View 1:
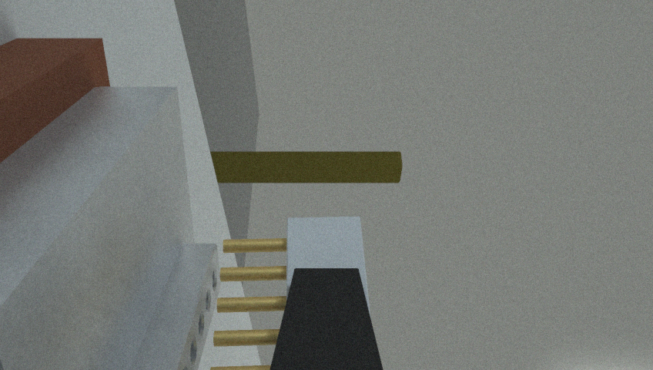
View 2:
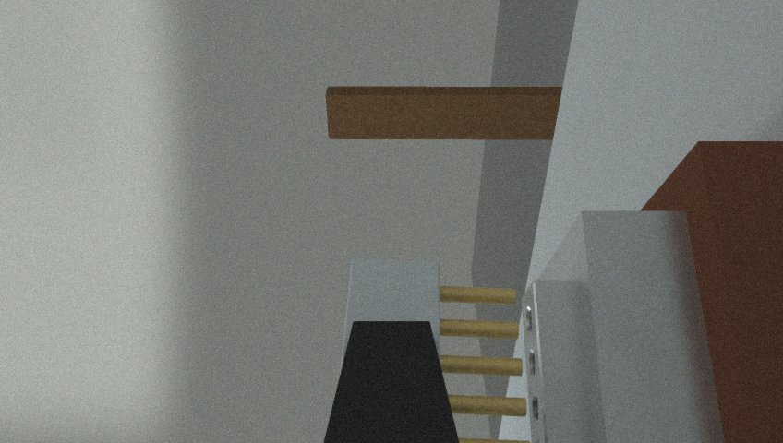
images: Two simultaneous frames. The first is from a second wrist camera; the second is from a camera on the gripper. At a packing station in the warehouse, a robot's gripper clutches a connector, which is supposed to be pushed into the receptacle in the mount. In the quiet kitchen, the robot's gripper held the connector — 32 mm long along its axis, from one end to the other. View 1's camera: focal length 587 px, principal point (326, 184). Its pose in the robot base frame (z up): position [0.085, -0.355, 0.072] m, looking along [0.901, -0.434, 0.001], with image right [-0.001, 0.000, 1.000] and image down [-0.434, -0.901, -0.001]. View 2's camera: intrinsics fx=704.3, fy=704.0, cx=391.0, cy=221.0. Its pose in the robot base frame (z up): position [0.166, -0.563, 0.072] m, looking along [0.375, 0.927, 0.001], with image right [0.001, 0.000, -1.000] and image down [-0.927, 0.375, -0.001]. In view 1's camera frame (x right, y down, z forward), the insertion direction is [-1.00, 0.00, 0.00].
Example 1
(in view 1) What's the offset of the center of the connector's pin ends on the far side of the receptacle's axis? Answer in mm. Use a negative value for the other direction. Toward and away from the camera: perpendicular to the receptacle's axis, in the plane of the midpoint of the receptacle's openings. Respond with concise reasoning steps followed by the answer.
View 1: leading end at (217, 305), receptacle at (201, 324)
View 2: leading end at (521, 367), receptacle at (535, 408)
Let g be the gap along the axis, d the offset away from view 1's camera, and s the offset downward in view 1
s ≈ -4.0 mm
In view 1 it looks 3.3 mm out along the axis: 0.98 g + 0.2 d = 3.3
In view 2 it looks -7.2 mm across the axis (down is positive): -0.86 d + 0.51 s = -7.2
Solving: g = 2.1 mm, d = 6.0 mm
Final answer: 6.0
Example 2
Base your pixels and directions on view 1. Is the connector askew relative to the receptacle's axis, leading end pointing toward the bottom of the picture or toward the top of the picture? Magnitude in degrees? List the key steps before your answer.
Leading end at (217, 305)
30 mm back along its center line: (355, 301)
If it were straight, that would be at (355, 305)
The difference has a component of 3.8 px toward the top of the picture
At about 4.68 px/mm, that's 3.8 / 4.68 = 0.8 mm
Its back end leans asin(0.8 / 30) = 2° that way, so its leading end points toward the bottom of the picture
Final answer: 2° down
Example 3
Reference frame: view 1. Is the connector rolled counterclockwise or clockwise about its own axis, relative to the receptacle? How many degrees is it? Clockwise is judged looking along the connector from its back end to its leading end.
21° counterclockwise
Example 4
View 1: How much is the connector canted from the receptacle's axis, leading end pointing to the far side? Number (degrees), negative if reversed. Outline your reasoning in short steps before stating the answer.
If it were straight, the connector would be seen about 80° from end-on
It's seen about 82° from end-on
Its back end leans 82 - 80 = 2° to the far side, so its leading end points to the near side
Final answer: -2
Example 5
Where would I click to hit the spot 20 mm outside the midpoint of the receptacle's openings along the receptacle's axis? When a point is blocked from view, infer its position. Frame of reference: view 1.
(298, 324)
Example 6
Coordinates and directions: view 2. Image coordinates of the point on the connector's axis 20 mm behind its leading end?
(411, 362)
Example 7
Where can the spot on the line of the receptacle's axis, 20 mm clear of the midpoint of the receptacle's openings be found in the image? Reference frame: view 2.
(423, 408)
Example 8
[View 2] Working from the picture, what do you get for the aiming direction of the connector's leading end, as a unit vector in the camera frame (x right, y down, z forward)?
[1.00, 0.04, -0.02]
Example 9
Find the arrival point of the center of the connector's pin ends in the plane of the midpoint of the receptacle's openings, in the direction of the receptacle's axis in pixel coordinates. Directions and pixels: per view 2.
(533, 367)
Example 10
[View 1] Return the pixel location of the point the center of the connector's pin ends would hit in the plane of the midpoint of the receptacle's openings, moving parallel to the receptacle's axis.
(208, 305)
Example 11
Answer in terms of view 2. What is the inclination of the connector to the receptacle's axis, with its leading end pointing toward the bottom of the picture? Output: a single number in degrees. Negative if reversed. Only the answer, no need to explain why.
2
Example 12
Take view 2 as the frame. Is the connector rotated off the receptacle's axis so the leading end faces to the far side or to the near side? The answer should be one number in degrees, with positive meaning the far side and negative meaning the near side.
0
